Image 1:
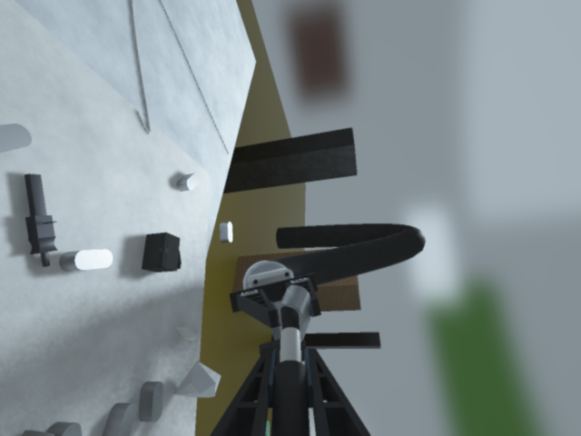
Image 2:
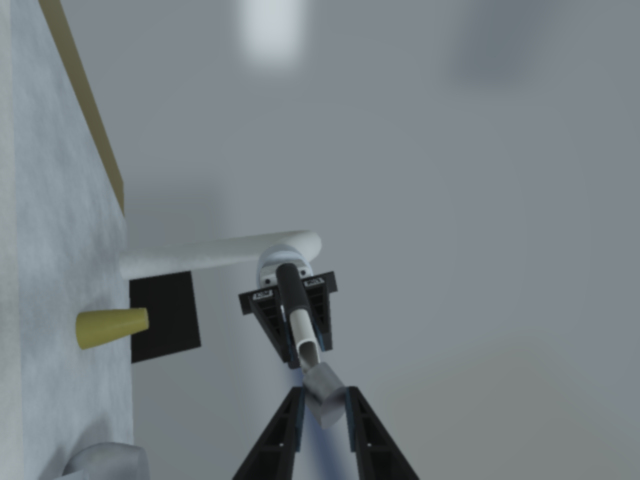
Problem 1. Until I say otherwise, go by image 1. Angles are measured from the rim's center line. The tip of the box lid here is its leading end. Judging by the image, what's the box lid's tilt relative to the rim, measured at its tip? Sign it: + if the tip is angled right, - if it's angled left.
-21°
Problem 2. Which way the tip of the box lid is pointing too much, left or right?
It points too much to the left.
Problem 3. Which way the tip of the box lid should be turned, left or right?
It should be turned to the right.
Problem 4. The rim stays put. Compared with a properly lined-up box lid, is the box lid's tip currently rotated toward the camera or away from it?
The tip is rotated 9° away from the camera.
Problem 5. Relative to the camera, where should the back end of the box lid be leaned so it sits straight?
Away from the camera
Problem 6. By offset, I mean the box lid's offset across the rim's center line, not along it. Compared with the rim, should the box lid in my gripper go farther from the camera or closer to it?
It should go farther from the camera.
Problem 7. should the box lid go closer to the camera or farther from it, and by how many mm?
farther from the camera, 5.7 mm
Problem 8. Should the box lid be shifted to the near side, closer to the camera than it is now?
No
